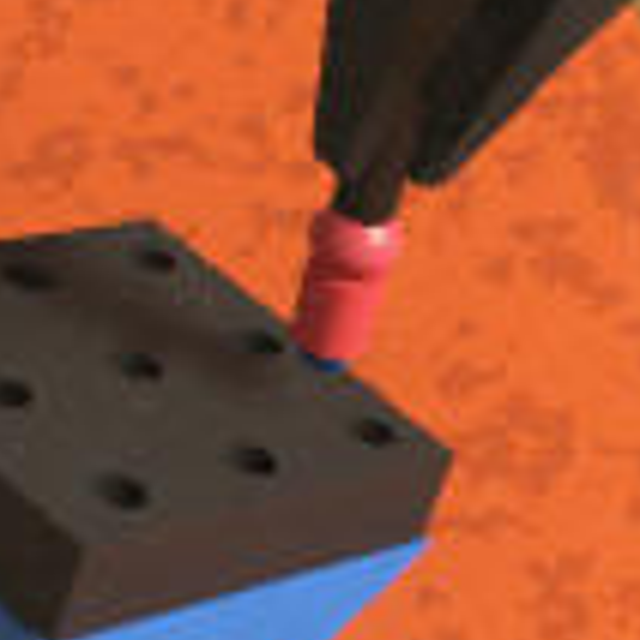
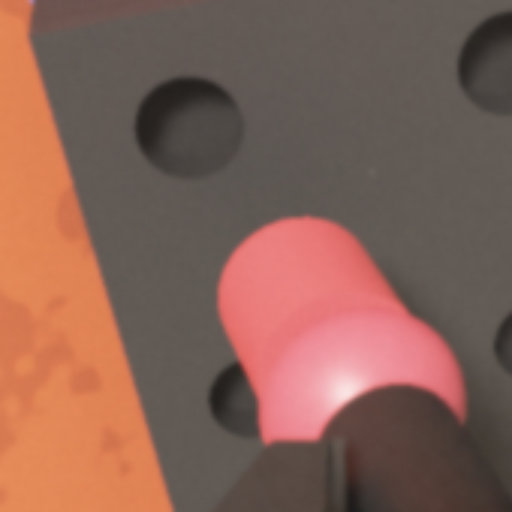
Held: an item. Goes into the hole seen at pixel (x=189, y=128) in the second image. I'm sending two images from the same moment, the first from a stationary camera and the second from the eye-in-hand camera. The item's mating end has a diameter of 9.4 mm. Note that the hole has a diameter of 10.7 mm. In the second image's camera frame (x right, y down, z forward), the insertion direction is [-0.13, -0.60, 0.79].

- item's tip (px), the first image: (322, 358)
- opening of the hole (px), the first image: (370, 431)
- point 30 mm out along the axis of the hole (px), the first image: (423, 296)
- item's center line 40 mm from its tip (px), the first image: (369, 184)
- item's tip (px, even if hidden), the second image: (283, 268)
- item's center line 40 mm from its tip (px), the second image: (406, 483)
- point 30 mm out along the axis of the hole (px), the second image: (199, 273)
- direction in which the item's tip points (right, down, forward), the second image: [-0.29, -0.54, 0.79]
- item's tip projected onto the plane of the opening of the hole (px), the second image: (276, 223)
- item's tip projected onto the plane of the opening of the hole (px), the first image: (305, 402)
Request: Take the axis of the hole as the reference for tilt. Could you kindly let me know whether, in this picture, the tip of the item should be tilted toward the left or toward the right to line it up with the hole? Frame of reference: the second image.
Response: The tip should be tilted toward the right.
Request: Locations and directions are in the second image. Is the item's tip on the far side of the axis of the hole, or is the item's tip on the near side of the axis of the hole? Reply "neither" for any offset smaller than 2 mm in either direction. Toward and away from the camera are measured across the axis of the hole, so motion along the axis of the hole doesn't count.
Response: far side
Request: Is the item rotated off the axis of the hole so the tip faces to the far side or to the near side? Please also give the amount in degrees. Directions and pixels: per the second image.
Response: far side, 1.9°
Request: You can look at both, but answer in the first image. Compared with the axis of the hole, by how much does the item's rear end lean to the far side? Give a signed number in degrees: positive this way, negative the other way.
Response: -8.6
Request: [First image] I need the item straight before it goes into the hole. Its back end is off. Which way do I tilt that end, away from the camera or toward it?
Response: Away from the camera.
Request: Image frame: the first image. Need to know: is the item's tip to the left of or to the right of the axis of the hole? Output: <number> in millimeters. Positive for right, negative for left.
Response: -13
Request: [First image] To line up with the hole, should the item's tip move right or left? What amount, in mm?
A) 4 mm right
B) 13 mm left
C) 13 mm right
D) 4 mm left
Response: C
